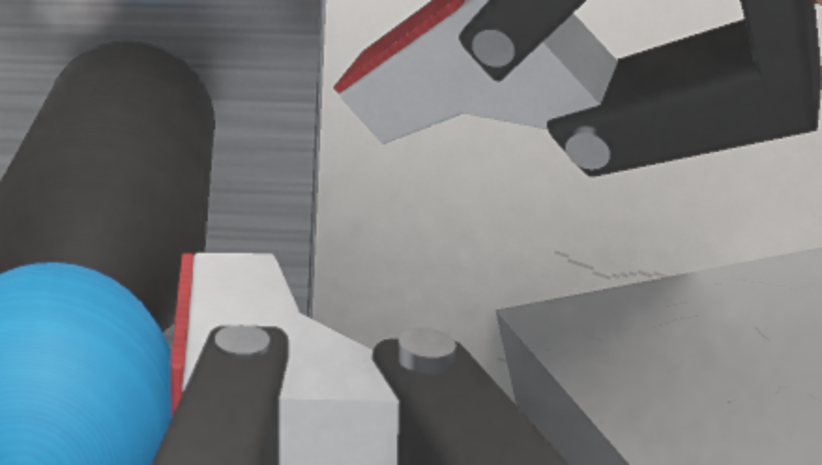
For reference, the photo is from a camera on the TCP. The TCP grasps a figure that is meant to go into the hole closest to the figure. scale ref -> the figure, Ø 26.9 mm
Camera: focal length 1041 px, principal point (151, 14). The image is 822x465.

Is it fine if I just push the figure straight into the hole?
Yes. It's lined up and straight, so guide it straight in.

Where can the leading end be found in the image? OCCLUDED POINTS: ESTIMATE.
(129, 123)

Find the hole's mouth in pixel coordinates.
(129, 122)

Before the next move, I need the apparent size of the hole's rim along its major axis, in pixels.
170 px

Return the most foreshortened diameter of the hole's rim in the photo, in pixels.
160 px

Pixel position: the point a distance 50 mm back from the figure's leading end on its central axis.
(82, 281)

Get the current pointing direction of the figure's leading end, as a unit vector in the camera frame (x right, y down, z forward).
[0.09, -0.25, 0.96]

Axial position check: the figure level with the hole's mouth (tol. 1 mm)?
Yes

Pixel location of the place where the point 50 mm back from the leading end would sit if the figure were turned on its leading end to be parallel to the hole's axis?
(84, 274)

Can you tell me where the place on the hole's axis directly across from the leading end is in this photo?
(129, 123)

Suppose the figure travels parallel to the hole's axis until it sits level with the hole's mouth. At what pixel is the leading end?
(129, 122)
